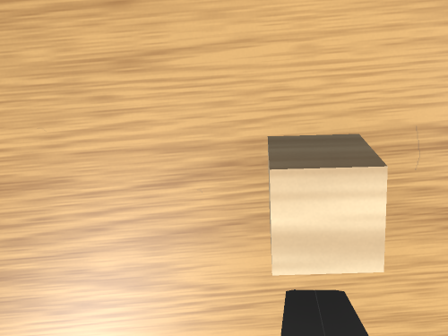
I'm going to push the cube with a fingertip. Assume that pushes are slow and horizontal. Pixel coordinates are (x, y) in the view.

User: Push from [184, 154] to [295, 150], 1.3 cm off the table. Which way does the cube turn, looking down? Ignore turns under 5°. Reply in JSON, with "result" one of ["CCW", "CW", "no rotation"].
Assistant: {"result": "CW"}

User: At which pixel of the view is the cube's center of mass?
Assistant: [319, 197]

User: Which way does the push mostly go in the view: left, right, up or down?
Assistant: right
